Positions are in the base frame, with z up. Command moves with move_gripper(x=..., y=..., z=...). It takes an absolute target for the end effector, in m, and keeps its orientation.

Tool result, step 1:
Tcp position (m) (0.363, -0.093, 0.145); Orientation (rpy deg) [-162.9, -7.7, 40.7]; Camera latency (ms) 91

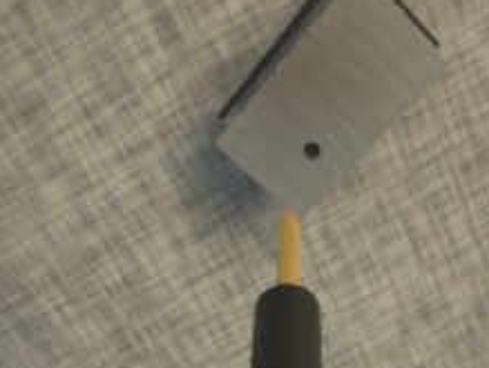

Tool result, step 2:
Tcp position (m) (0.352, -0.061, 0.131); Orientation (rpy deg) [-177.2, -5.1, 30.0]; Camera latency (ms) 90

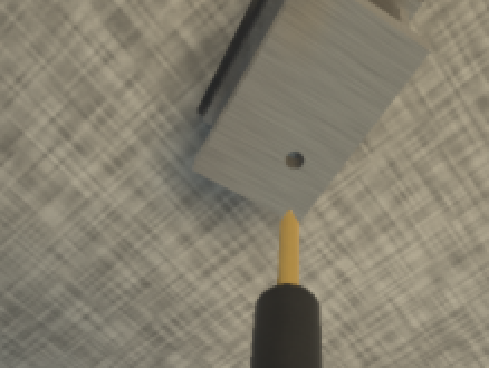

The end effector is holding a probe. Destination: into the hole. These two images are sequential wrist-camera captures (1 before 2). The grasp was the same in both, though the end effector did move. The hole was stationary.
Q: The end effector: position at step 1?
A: (0.363, -0.093, 0.145)
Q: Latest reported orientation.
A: [-177.2, -5.1, 30.0]
